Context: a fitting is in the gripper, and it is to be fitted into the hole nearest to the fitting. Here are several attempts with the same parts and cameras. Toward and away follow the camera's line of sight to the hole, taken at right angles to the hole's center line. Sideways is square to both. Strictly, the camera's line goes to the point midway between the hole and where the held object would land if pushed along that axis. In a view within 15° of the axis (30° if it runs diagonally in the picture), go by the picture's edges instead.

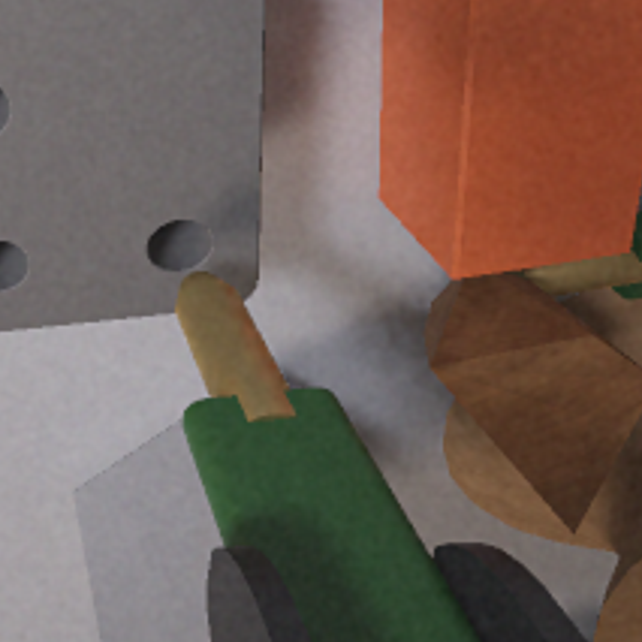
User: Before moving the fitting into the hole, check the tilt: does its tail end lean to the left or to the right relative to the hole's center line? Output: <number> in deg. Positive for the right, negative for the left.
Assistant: 0

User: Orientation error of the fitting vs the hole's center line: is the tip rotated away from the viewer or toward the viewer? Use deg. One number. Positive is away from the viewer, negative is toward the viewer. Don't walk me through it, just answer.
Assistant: 0

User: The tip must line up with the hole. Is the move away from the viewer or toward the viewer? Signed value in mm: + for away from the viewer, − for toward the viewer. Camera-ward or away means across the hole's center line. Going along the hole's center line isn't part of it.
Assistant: 0.0
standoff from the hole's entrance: 7.1 mm

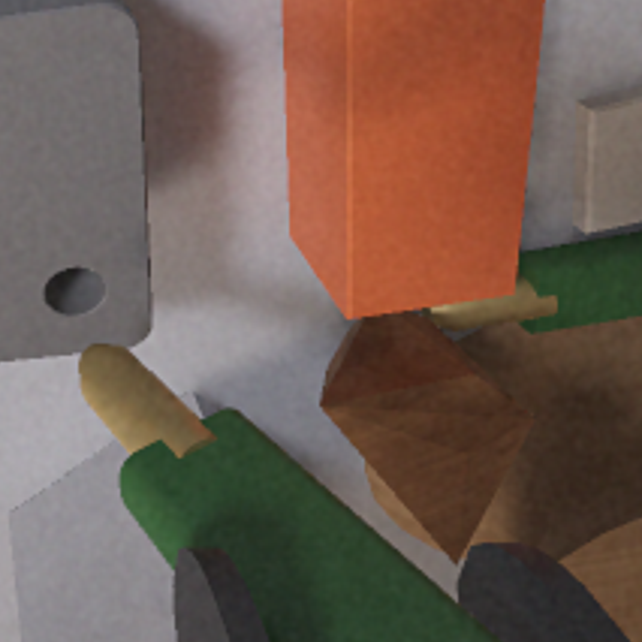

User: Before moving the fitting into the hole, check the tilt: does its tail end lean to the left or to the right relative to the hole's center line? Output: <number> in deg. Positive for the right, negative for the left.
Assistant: 22

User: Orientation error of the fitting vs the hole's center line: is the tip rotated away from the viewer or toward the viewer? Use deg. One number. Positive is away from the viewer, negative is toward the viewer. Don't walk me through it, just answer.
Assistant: 13

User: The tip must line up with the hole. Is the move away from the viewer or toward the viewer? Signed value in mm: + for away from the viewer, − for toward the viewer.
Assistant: 0.2
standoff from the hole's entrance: 11.9 mm

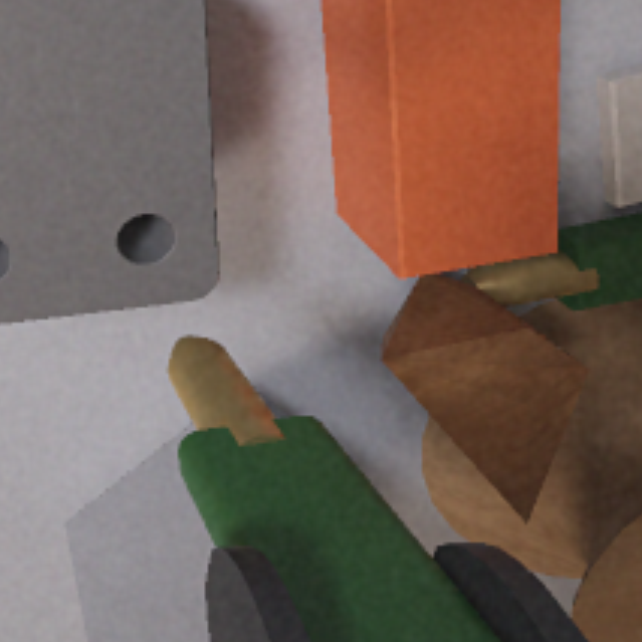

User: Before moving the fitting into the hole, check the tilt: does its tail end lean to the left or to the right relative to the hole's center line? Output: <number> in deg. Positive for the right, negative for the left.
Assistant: 5

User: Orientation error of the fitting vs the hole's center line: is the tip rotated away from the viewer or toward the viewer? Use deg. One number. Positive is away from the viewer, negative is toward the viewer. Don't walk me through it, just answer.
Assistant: 10

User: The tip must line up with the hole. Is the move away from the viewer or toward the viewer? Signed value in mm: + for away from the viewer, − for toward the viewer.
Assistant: -4.2
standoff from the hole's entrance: 18.2 mm

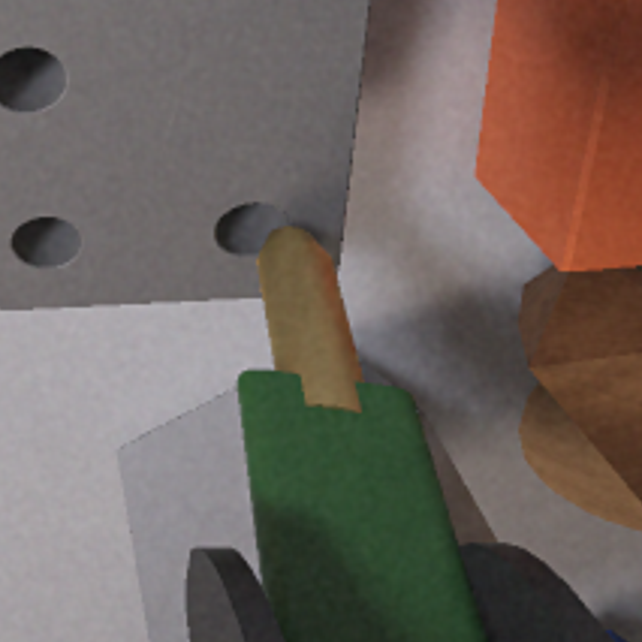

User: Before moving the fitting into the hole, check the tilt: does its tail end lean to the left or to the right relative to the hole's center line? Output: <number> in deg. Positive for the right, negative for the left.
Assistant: -13

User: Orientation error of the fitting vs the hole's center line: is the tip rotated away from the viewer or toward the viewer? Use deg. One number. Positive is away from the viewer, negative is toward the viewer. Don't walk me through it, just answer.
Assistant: -6
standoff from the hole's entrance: 1.7 mm
